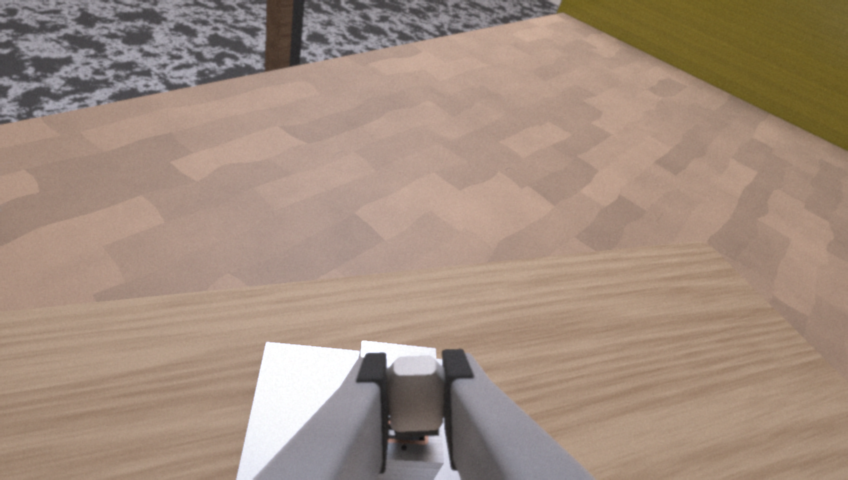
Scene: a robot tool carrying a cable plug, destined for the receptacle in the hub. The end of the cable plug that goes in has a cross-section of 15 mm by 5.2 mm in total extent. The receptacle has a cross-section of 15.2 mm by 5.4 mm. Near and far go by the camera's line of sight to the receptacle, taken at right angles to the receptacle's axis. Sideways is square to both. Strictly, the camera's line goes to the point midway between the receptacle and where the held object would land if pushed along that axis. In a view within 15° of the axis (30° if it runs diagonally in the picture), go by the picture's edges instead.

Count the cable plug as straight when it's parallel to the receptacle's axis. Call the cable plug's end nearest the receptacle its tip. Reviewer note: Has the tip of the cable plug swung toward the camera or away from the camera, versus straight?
The tip has swung 6° away from the camera.
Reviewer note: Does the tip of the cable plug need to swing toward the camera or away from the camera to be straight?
The tip needs to swing 6° toward the camera.
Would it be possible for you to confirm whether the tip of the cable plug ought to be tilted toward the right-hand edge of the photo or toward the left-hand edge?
It ought to be tilted toward the left-hand edge.
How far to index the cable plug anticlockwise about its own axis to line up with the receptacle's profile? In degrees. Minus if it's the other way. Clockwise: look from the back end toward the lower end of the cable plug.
0
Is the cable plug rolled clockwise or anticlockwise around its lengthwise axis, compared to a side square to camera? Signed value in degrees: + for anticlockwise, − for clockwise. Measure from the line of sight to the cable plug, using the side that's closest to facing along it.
0
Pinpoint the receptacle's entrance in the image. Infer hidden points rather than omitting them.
(403, 432)
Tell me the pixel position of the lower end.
(416, 429)
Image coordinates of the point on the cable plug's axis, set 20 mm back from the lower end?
(415, 399)
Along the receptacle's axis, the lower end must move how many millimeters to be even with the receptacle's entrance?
3.7 mm
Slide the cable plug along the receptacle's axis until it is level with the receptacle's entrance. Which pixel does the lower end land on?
(414, 434)
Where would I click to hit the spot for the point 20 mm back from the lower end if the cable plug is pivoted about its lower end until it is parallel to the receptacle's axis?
(431, 399)
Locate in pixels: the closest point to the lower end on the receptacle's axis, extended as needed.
(405, 427)
